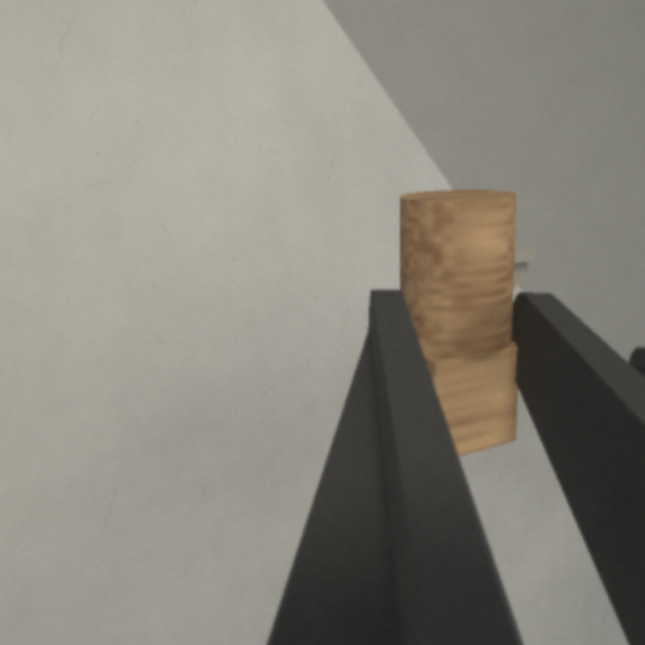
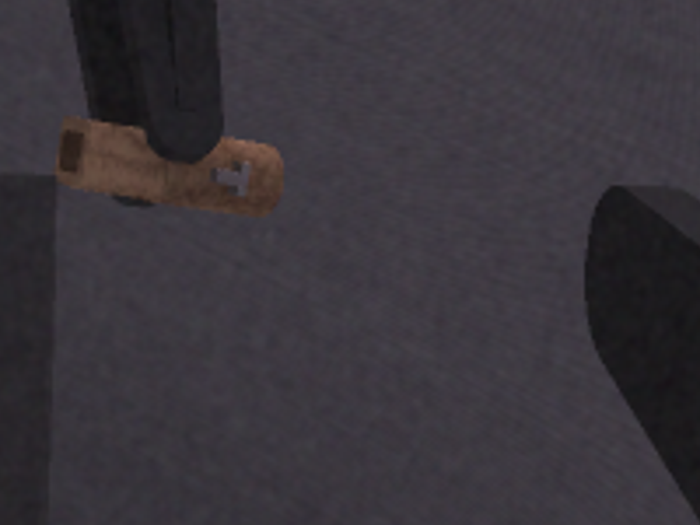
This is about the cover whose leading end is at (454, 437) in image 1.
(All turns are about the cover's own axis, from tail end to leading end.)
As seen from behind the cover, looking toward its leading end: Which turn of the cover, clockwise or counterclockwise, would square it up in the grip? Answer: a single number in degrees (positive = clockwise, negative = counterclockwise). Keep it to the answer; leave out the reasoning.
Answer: 27
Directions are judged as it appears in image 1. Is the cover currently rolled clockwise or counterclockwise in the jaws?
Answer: Counterclockwise
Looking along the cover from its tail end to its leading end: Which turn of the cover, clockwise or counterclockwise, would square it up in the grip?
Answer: Clockwise
